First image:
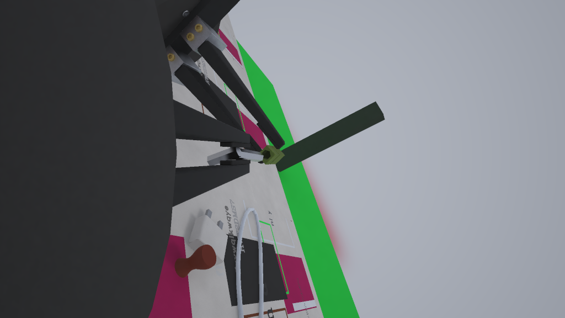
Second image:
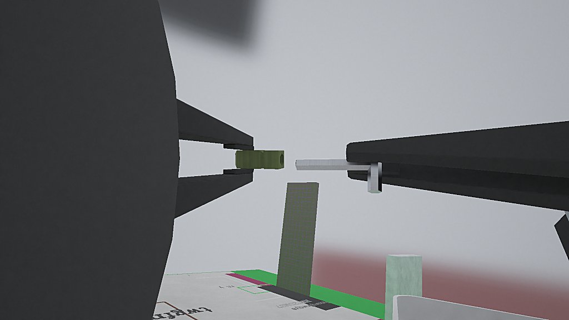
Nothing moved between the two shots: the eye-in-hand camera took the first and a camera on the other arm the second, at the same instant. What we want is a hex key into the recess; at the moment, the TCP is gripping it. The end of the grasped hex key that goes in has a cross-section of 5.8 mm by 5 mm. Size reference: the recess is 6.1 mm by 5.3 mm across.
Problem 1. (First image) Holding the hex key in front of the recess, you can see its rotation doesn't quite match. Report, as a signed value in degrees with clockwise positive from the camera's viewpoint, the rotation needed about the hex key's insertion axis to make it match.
-24 degrees

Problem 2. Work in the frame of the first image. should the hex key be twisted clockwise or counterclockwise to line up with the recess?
counterclockwise

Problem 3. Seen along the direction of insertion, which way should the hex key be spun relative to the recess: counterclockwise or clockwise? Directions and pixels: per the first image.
It should be spun counterclockwise.

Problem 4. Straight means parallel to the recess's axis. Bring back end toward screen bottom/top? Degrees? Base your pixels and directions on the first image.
Toward screen bottom, 2°

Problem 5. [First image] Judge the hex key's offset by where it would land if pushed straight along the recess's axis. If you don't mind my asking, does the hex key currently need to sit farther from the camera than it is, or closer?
closer

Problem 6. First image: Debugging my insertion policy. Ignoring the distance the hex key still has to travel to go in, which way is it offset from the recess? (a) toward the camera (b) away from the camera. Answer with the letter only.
b

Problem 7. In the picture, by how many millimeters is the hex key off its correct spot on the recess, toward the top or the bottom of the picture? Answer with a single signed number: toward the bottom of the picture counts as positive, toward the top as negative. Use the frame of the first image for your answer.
+1.6 mm

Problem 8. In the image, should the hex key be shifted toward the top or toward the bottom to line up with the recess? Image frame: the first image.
Toward the top

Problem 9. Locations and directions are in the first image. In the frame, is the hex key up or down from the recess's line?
It's down from the line in the frame.
